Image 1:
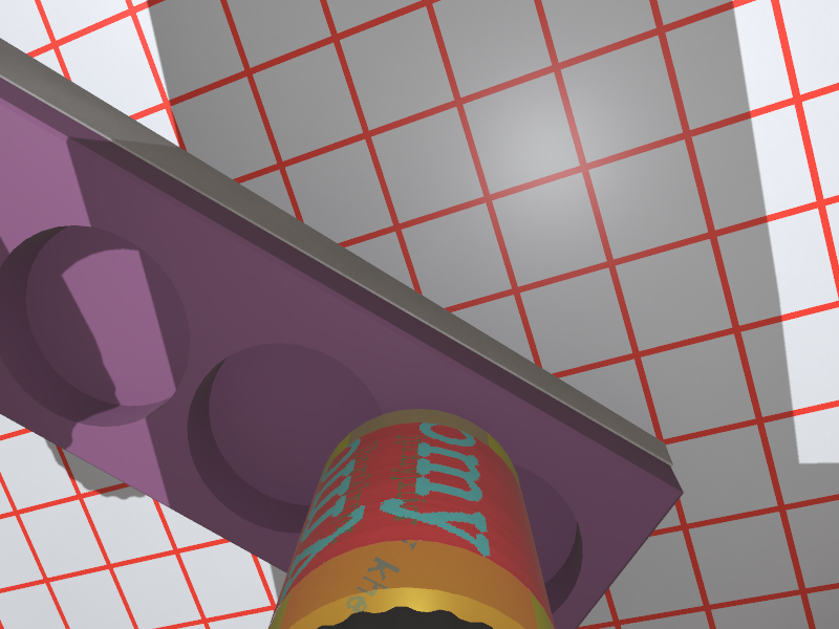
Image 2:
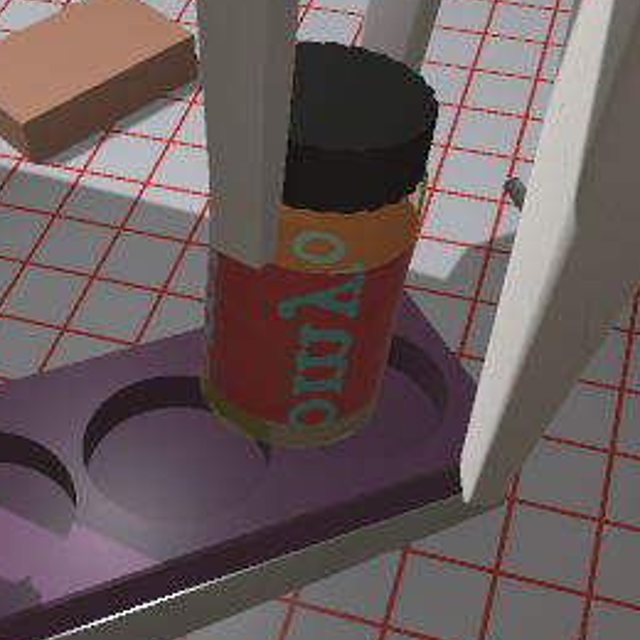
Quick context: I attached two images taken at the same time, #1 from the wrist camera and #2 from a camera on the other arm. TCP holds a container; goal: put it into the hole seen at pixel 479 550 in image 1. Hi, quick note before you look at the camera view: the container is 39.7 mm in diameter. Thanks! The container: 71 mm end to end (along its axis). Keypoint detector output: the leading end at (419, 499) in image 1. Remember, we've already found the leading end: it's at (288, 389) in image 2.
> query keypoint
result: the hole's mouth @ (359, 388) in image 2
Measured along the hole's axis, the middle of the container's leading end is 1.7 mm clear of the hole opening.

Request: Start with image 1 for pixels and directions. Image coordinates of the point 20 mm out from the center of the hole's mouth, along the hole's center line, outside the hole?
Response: (476, 616)
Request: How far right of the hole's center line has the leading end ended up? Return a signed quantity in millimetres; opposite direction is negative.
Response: -13
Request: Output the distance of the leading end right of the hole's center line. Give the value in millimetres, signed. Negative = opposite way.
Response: -13
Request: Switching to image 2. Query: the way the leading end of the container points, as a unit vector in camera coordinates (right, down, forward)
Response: [-0.08, 0.65, 0.75]
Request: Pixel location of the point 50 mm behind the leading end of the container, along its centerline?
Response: (316, 196)
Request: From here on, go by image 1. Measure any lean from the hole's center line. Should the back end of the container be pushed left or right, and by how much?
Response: Left, 5°
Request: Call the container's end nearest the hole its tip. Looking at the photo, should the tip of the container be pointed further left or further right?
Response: It should be pointed further right.
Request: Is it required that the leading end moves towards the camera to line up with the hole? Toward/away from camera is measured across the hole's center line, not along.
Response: No
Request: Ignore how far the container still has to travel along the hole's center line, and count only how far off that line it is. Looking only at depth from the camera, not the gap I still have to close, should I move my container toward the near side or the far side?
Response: Toward the far side.
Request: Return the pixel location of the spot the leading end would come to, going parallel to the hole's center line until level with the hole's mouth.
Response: (420, 495)
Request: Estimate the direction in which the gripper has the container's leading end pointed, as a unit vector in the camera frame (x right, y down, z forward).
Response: [0.02, -0.24, 0.97]
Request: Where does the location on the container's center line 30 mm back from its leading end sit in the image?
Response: (415, 594)
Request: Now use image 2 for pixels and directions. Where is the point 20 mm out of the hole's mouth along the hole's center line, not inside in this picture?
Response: (371, 325)
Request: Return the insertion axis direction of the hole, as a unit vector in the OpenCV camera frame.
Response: [-0.05, 0.59, 0.80]
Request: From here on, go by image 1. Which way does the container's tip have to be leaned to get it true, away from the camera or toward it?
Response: Toward
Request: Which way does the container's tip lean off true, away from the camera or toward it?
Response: Away
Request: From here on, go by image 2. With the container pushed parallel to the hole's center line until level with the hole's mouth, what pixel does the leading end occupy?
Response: (287, 394)
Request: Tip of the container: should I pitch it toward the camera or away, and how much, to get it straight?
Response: Away, 5°
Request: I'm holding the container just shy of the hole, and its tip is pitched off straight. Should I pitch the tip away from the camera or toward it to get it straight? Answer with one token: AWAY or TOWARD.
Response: AWAY
